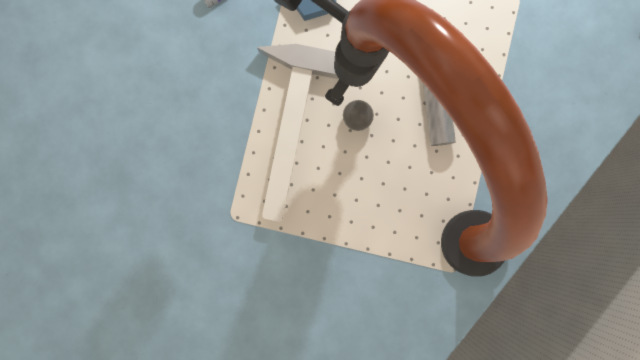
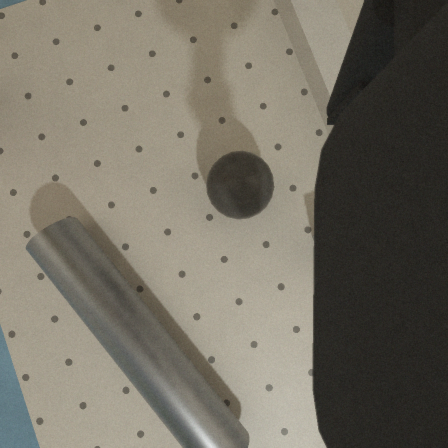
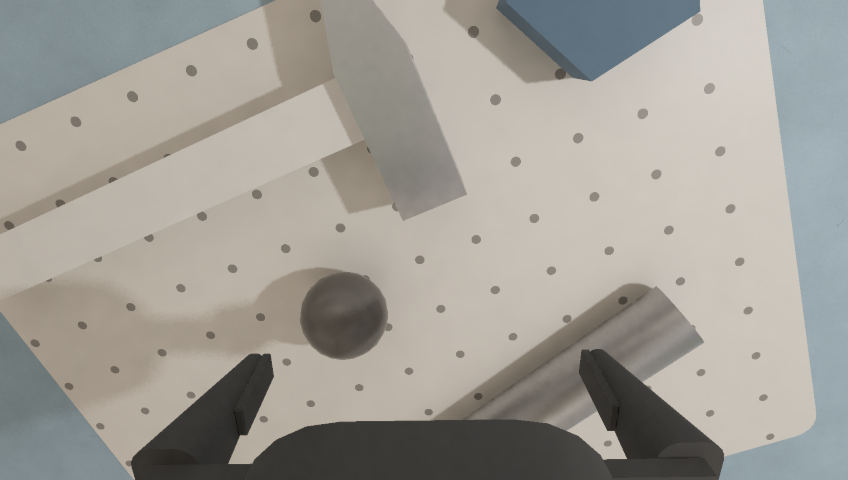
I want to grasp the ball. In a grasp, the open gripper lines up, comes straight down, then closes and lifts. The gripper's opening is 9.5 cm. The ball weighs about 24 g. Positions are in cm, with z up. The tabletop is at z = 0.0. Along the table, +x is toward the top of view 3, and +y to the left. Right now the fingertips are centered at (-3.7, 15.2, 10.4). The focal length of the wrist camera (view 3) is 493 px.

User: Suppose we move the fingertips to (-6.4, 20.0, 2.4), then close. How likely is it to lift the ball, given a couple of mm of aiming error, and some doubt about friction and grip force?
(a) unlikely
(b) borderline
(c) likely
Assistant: c

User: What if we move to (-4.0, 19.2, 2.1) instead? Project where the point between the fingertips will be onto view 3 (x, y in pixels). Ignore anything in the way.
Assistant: (337, 263)

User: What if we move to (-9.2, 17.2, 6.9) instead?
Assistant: (375, 426)

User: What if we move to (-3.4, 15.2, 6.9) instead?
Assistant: (425, 301)

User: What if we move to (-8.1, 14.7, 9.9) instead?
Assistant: (440, 461)

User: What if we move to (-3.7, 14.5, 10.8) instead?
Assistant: (449, 370)

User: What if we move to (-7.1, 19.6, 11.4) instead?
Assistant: (285, 474)
